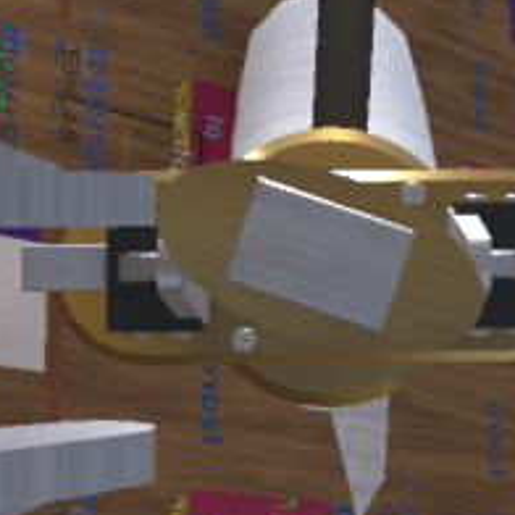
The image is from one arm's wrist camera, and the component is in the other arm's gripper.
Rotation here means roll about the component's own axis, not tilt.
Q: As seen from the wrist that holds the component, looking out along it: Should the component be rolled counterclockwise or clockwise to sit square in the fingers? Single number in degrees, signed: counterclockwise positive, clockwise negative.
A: -19
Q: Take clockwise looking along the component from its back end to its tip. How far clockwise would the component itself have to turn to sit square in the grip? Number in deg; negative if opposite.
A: +19
